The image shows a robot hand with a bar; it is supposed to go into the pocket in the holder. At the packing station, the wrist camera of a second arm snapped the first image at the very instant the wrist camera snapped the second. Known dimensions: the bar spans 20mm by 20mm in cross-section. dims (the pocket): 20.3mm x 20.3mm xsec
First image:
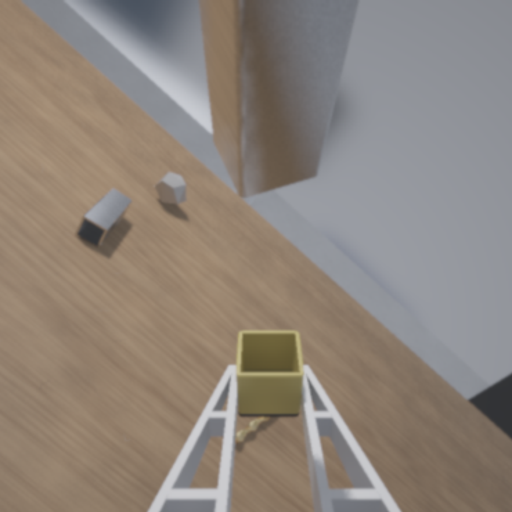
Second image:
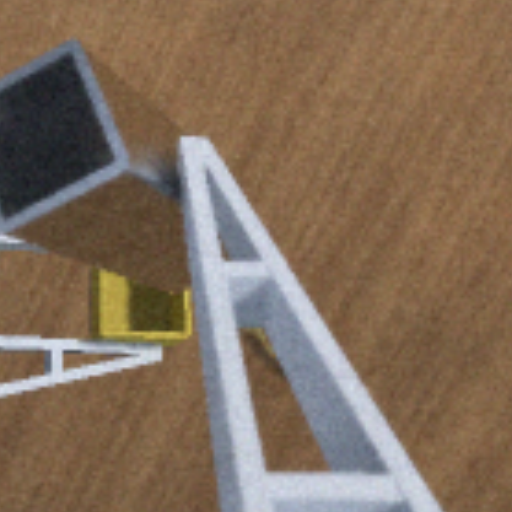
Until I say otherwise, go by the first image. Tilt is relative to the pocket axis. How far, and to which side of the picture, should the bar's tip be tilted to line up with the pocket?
2° to the right
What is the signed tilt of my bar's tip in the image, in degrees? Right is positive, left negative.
-2°
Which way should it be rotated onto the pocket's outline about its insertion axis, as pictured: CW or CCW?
CW
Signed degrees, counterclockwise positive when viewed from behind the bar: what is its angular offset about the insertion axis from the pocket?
+22
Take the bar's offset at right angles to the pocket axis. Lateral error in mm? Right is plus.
-2.3 mm
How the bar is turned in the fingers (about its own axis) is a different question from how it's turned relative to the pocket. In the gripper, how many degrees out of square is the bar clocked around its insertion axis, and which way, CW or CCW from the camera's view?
23° CCW
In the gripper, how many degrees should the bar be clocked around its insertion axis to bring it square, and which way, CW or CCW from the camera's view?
23° CW
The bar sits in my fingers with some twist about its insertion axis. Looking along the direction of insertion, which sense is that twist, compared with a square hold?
Counterclockwise
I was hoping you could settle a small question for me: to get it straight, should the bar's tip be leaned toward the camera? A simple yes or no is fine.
Yes
